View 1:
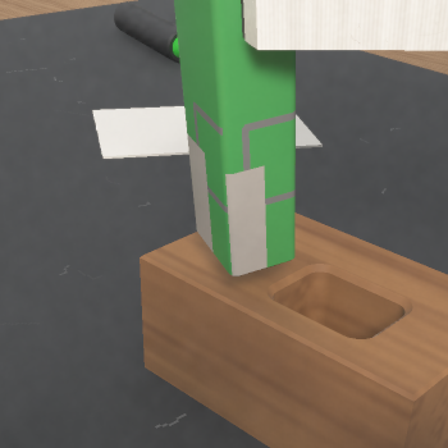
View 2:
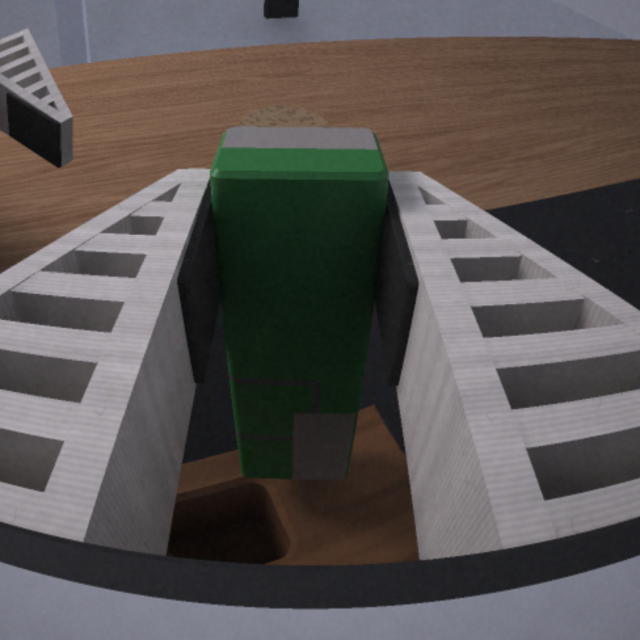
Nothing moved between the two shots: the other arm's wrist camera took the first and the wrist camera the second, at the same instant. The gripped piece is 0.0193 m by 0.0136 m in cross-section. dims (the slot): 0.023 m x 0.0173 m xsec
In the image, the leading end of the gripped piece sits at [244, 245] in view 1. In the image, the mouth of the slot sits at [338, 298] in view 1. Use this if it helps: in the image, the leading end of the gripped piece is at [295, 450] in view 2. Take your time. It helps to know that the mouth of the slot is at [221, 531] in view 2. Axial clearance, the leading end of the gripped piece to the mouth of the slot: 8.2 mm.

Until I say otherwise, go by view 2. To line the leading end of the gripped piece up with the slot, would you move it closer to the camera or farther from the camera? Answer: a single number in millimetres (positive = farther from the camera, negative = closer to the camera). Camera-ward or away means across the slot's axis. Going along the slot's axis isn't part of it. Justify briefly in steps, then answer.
View 2: bottom at [295, 450], slot at [221, 531]
View 1: bottom at [244, 245], slot at [338, 298]
Let g be the gap along the axis, d the offset away from view 2's camera, and s the offset to the right in view 2
s ≈ 13.0 mm
In view 2 it looks 13.4 mm out along the axis: 0.28 g + 0.94 d - 0.21 s = 13.4
In view 1 it looks 8.2 mm out along the axis: 0.86 g - 0.29 d + 0.42 s = 8.2
Solving: g = 8.2 mm, d = 14.7 mm
So: -14.7
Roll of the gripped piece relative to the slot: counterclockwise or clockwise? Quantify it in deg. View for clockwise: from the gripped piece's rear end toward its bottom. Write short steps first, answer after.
Across its bottom, its midline runs from [246, 449] to [343, 450]
Matched to the slot, that would run from [249, 464] to [338, 435]
So it's rolled about 24° clockwise
So: 24° clockwise
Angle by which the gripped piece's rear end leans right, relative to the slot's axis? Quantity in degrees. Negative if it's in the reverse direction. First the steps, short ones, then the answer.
Bottom at [295, 450]
50 mm back along its center line: [298, 231]
If it were straight, that would be at [326, 264]
The difference has a component of 26.2 px left
At about 8.24 px/mm, that's 26.2 / 8.24 = 3.2 mm
Its rear end leans asin(3.2 / 50) = 4° that way, so its bottom points right
So: -4
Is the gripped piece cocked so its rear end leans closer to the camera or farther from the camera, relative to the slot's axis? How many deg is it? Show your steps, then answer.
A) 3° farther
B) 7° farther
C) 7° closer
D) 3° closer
Bottom at [295, 450]
50 mm back along its center line: [298, 231]
If it were straight, that would be at [326, 264]
The difference has a component of 34.0 px farther from the camera
At about 5.53 px/mm, that's 34.0 / 5.53 = 6.1 mm
Its rear end leans asin(6.1 / 50) = 7° that way, so its bottom points closer to the camera
So: B
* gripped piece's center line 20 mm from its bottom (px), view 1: [239, 150]
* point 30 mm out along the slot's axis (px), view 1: [359, 150]
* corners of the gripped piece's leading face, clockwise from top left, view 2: [249, 423], [341, 424], [344, 477], [244, 476]
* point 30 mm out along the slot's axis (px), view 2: [212, 473]
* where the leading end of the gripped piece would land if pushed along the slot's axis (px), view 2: [292, 467]
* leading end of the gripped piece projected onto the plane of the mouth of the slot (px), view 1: [243, 281]
